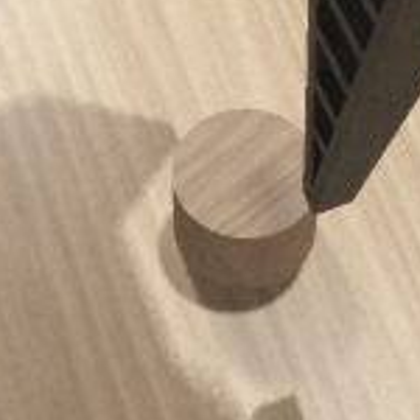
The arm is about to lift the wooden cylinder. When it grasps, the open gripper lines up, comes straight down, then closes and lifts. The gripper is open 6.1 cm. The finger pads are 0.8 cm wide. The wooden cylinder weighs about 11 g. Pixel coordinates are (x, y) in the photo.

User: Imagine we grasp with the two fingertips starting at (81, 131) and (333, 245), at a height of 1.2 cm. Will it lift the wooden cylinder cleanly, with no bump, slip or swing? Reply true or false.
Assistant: true
